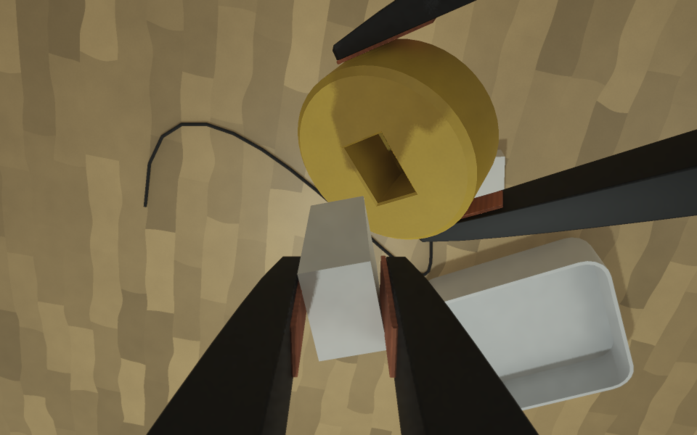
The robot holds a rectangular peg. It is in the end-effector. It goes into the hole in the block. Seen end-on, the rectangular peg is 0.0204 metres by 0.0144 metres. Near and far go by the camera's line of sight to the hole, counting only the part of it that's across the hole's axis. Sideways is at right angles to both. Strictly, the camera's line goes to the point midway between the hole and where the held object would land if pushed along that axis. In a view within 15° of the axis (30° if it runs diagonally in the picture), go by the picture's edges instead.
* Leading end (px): [344, 235]
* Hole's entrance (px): [378, 170]
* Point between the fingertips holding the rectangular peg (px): [344, 276]
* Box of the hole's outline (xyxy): [342, 133, 414, 204]
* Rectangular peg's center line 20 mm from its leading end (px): [344, 266]
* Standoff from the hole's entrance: 25.8 mm
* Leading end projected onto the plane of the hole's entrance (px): [383, 186]
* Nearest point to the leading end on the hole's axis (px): [337, 218]
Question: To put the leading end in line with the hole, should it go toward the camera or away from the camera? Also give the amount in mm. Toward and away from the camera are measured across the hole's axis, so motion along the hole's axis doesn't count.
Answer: 3.5 mm toward
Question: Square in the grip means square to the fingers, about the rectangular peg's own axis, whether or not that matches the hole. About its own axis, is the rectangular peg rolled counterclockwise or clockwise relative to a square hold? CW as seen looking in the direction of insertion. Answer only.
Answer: Counterclockwise
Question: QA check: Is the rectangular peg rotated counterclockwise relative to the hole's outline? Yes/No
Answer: No
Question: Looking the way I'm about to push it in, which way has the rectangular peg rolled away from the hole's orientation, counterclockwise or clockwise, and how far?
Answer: Clockwise, 19.6°.
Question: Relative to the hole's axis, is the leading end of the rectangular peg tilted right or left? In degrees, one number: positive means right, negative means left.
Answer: -12.8
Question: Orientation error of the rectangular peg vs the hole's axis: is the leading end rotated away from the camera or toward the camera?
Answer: Away
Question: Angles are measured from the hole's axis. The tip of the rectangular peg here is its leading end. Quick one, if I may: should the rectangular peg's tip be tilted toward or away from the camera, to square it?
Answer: Toward
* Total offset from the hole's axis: 5.6 mm
